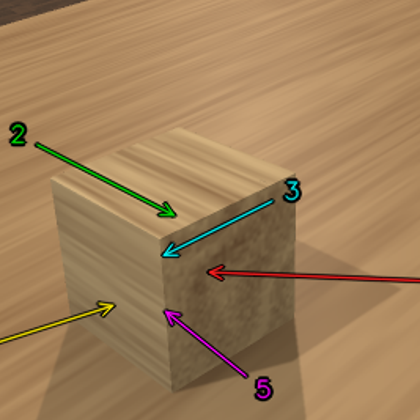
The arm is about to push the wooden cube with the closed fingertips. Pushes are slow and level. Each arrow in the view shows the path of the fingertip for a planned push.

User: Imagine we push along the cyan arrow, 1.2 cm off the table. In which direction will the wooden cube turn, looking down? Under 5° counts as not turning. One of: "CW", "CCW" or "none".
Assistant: CCW
